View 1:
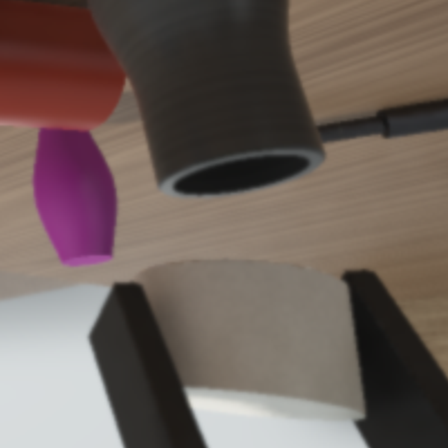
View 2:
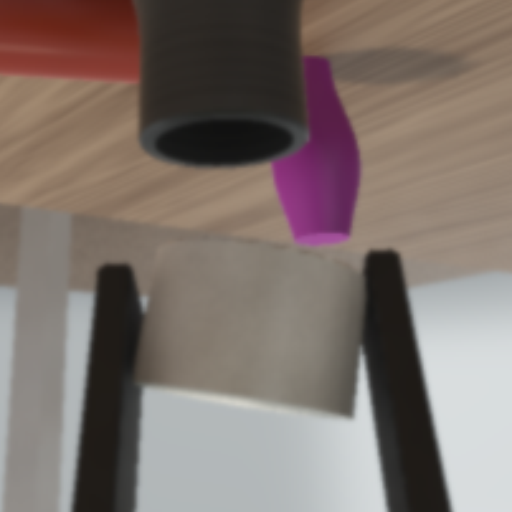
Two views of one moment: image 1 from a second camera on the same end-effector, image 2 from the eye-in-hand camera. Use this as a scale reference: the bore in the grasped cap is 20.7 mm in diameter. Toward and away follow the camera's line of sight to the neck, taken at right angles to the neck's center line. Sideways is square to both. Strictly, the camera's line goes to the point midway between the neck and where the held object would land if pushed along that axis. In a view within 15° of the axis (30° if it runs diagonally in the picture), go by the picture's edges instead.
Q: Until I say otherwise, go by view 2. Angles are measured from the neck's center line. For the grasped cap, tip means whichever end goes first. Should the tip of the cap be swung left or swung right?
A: It should be swung left.
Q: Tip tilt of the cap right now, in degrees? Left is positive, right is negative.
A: -12°
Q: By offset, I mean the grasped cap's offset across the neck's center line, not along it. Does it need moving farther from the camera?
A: No.
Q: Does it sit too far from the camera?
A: Yes.
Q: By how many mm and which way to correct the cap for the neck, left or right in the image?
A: 4 mm left
